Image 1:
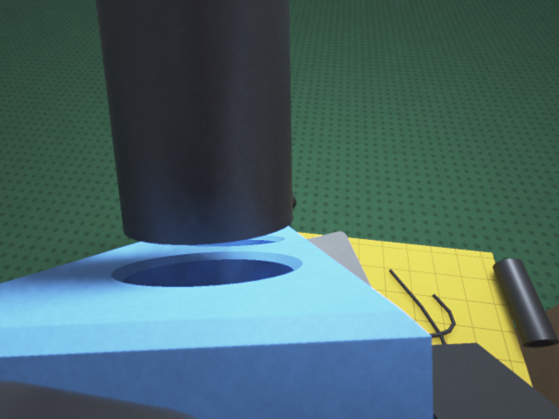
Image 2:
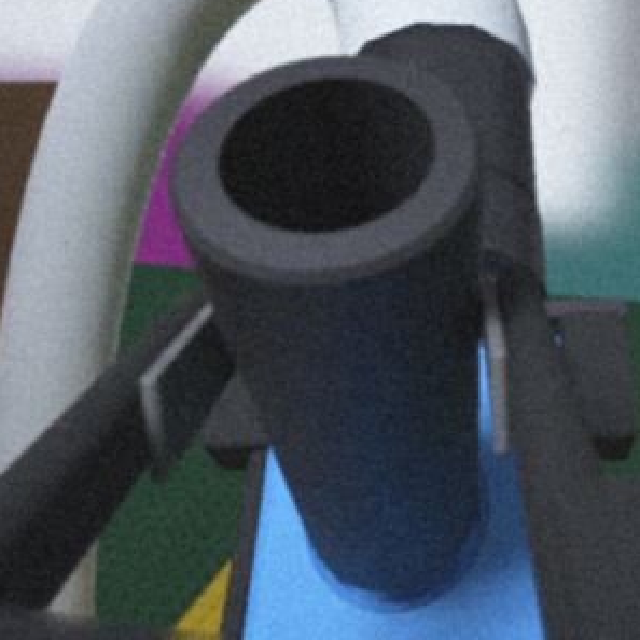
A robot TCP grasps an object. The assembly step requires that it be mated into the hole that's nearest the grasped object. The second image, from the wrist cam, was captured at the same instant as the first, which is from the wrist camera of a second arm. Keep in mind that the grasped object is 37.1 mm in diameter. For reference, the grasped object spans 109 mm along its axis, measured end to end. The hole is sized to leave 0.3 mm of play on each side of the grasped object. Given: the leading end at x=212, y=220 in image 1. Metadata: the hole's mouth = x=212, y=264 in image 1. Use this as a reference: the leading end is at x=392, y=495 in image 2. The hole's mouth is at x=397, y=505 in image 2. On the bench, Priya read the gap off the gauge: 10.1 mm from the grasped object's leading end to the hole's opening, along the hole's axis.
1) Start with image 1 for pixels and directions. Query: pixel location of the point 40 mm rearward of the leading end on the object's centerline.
x=200, y=31
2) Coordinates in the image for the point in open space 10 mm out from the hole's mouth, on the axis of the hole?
x=211, y=221
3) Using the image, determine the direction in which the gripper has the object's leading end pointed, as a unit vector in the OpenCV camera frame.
[0.02, 0.98, 0.19]
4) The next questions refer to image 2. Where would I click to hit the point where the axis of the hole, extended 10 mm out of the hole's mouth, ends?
x=393, y=497
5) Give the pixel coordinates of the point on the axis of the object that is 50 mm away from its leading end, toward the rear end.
x=371, y=384
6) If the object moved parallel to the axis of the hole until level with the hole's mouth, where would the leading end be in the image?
x=396, y=504
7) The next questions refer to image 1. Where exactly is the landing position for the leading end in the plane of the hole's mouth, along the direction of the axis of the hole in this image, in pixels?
x=213, y=264
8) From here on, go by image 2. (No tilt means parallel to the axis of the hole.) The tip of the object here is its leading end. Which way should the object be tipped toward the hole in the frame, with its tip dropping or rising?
rising
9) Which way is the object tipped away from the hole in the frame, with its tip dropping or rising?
dropping
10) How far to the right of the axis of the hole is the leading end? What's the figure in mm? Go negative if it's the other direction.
-0.3
